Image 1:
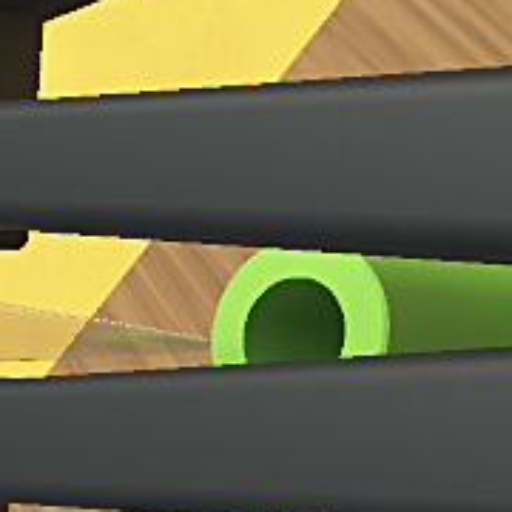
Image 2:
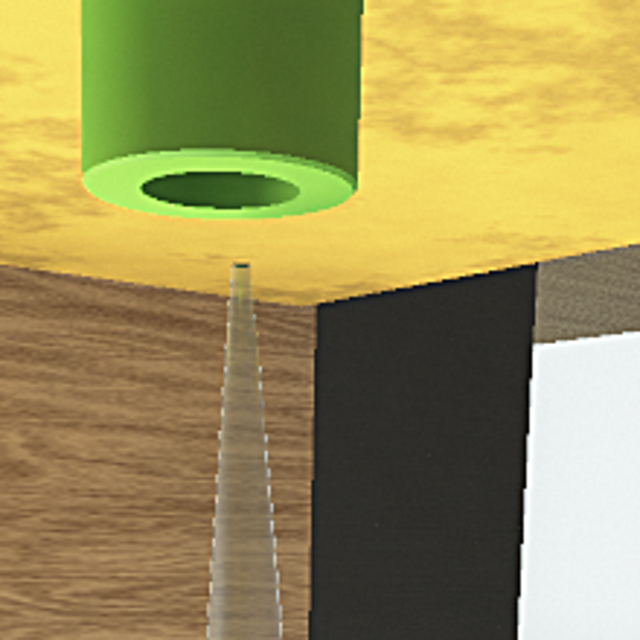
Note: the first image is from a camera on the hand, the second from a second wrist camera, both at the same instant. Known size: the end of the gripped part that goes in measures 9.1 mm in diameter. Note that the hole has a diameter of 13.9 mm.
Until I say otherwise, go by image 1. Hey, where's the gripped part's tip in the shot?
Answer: [204, 345]
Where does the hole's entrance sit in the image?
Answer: [292, 334]
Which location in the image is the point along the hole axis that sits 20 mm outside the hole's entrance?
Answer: [159, 321]
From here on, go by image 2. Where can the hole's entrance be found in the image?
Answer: [220, 191]
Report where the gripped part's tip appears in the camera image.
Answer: [241, 265]
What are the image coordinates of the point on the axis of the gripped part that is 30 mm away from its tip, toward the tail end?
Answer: [244, 595]
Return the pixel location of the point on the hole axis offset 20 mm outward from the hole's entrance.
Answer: [218, 432]
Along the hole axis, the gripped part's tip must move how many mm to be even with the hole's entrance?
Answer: 5 mm
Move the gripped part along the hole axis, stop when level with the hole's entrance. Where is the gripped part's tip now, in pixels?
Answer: [241, 212]
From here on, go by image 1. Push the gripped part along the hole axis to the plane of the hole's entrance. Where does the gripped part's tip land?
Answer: [233, 348]
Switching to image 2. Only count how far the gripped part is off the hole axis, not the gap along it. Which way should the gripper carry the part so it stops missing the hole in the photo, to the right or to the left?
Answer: It should carry it to the left.
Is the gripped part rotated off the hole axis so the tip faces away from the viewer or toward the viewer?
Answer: away
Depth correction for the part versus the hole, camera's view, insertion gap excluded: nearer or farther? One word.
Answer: nearer
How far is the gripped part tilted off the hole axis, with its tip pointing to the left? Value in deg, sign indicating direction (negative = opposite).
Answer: 1.2
